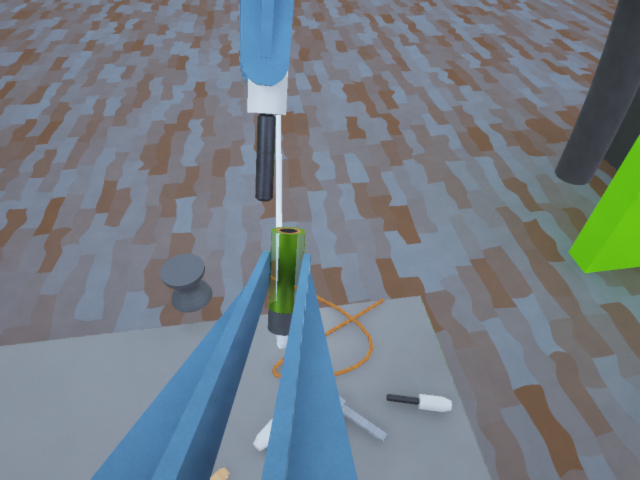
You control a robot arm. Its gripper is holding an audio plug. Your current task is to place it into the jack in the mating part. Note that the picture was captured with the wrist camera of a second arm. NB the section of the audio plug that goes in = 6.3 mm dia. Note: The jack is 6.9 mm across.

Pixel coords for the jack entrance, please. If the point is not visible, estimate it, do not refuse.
(288, 230)

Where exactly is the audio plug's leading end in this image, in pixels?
(264, 200)

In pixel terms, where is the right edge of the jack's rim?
(297, 231)

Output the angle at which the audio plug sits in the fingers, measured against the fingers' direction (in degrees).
0 deg

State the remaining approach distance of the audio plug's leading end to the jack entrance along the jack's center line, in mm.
11.5 mm

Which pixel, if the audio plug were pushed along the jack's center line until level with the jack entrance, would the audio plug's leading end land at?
(262, 231)

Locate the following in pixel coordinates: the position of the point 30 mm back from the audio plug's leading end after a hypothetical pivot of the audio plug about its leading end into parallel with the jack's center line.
(266, 113)

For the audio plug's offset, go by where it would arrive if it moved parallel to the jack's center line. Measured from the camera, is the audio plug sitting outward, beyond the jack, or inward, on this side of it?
Inward

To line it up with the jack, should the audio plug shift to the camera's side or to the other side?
the other side
